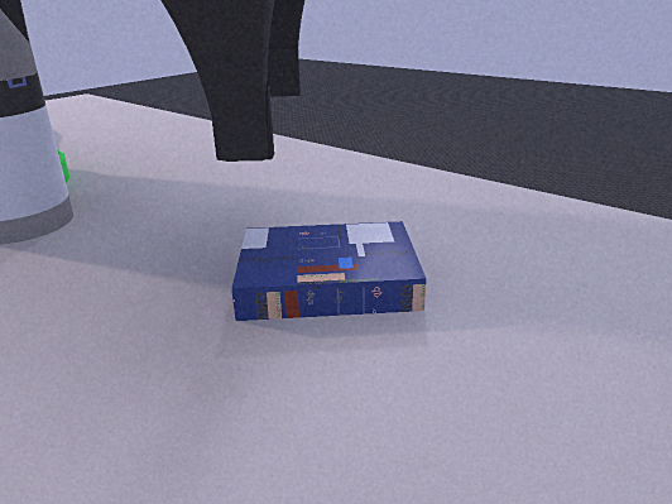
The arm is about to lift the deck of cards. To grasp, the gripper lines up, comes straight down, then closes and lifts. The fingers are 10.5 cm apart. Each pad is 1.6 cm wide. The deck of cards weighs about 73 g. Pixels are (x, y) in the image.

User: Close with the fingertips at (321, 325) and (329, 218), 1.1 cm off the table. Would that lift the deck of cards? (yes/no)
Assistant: yes
